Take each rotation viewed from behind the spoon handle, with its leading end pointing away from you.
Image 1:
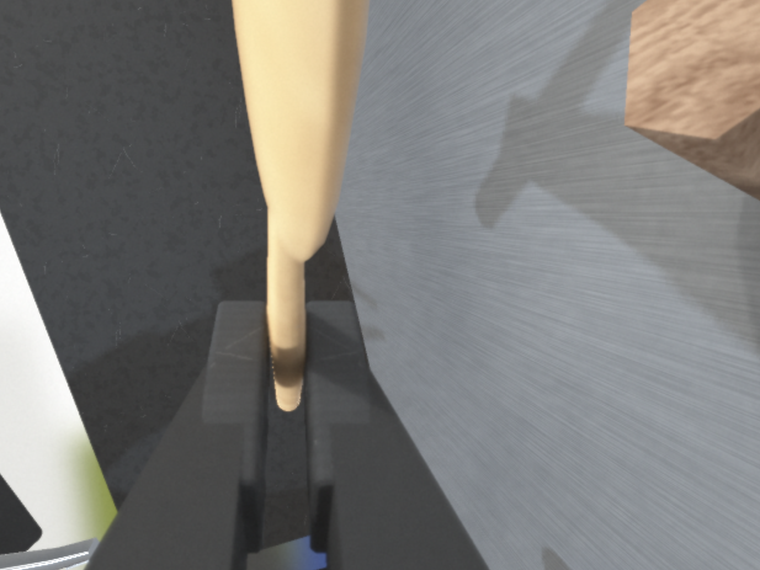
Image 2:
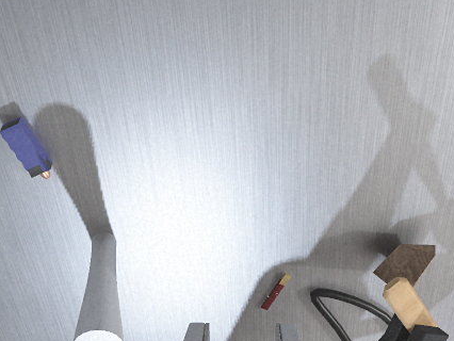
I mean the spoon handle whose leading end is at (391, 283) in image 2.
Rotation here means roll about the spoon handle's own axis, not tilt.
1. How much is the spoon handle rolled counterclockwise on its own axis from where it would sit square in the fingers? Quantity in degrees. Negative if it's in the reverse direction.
7
